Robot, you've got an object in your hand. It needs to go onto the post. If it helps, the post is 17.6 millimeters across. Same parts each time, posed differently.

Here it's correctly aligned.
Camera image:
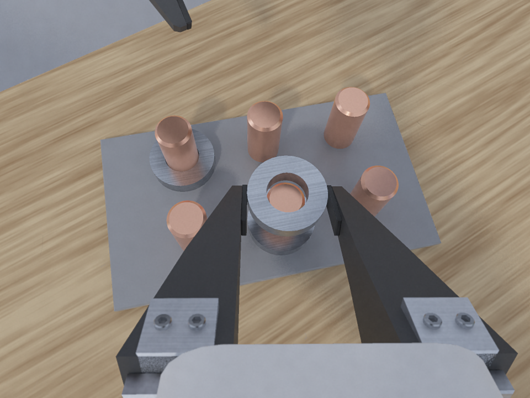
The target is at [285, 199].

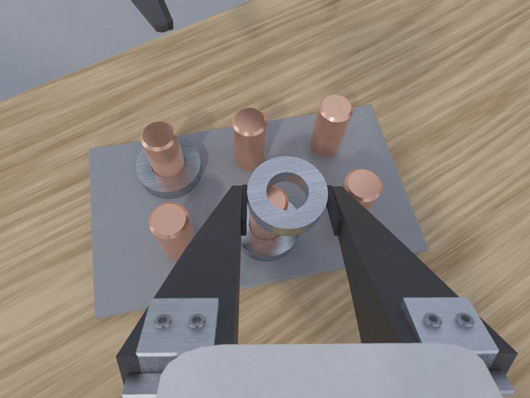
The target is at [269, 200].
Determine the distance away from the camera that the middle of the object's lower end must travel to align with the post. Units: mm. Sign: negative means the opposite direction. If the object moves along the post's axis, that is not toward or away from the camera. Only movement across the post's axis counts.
-1.5

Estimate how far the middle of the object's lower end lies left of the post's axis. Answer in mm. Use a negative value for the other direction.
-7.4

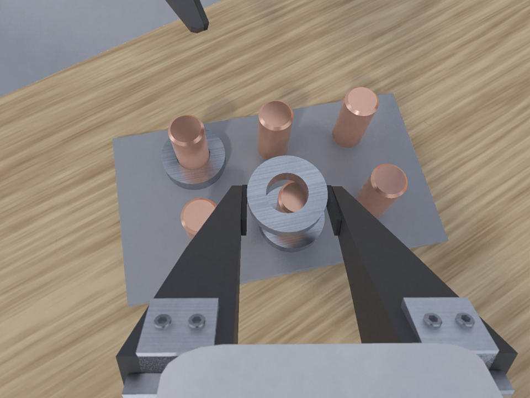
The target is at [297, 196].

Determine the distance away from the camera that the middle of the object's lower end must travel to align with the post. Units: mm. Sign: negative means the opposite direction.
3.5

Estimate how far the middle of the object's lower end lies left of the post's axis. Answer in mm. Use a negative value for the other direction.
4.7

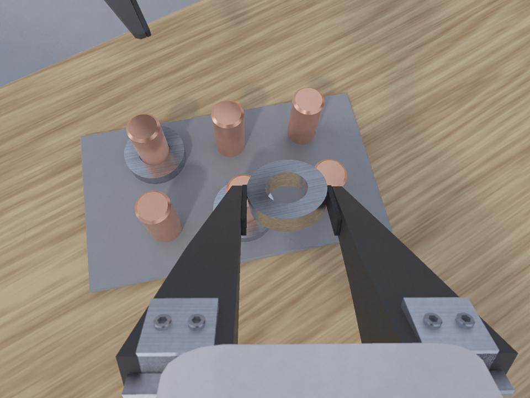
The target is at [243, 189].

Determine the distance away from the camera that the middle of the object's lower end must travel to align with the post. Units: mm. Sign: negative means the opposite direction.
10.7

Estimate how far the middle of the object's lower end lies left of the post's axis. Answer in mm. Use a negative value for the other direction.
-21.0

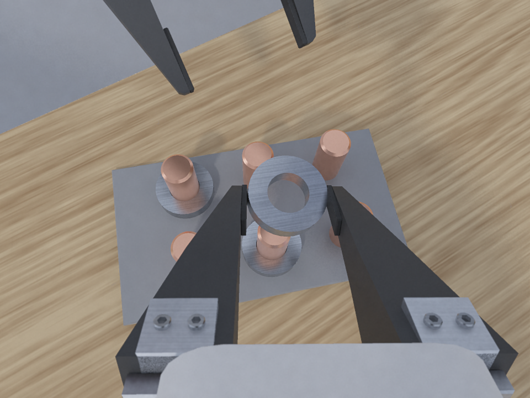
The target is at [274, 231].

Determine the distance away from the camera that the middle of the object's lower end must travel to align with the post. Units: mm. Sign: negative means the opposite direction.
-6.5

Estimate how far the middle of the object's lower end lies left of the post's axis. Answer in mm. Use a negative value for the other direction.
-1.6

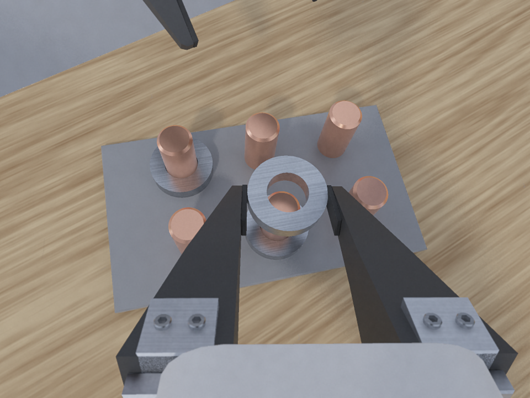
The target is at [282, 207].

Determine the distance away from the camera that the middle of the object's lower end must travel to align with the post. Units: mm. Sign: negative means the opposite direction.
-0.2

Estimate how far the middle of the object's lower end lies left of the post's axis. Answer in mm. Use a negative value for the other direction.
-0.3

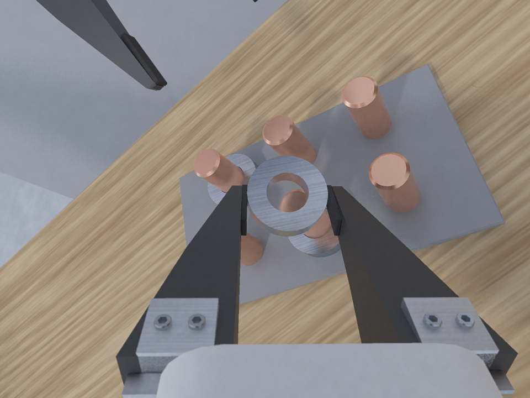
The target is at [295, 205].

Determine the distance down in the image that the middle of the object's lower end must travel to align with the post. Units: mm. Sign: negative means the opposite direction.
-0.2

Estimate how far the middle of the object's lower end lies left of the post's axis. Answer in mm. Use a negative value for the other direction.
0.1

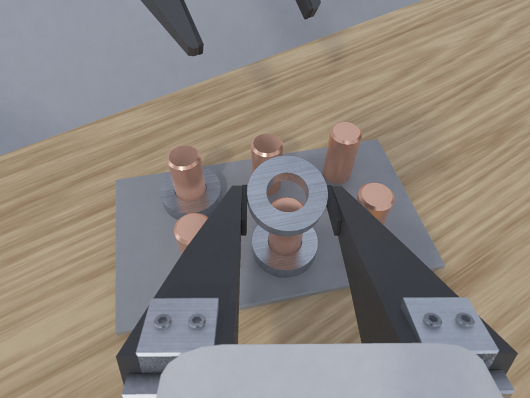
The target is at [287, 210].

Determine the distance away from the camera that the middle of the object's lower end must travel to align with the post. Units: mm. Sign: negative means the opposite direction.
1.7

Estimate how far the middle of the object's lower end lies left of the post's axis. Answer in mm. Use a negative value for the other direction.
1.3
